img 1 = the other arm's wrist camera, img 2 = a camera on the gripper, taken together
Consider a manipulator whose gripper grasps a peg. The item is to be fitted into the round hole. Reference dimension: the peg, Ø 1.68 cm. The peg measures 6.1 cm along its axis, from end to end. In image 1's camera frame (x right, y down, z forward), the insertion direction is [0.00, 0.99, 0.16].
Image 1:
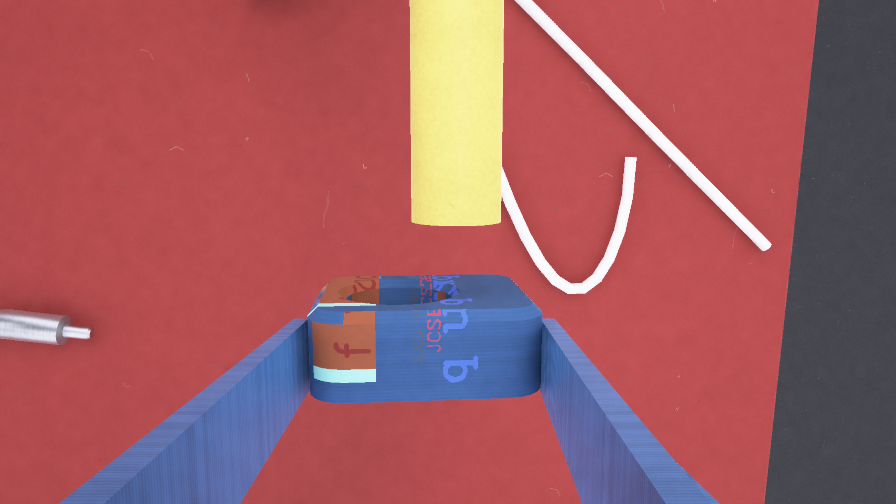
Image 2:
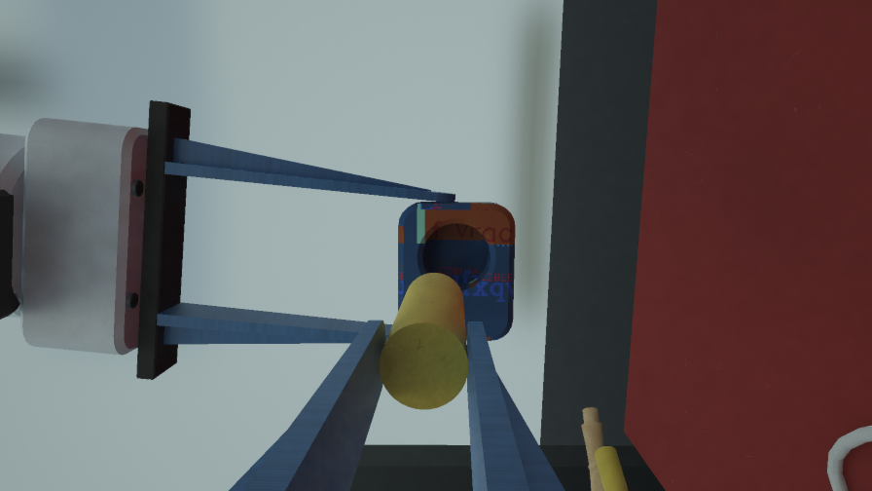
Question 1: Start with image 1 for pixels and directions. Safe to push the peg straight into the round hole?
No. Move the peg 11 mm to the left and 6 mm away from the viewer. Then slide it straight in.
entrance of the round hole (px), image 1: (399, 290)
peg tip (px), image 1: (456, 221)
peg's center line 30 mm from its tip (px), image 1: (456, 55)
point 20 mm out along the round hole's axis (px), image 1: (398, 190)
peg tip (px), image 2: (434, 301)
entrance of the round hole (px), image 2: (456, 258)
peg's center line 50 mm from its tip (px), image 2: (426, 350)
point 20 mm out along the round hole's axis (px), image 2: (456, 267)
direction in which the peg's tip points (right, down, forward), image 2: [0.02, -0.11, 0.99]
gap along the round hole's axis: 15 mm
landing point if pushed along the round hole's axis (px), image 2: (435, 292)
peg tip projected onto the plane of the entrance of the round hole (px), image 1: (455, 296)
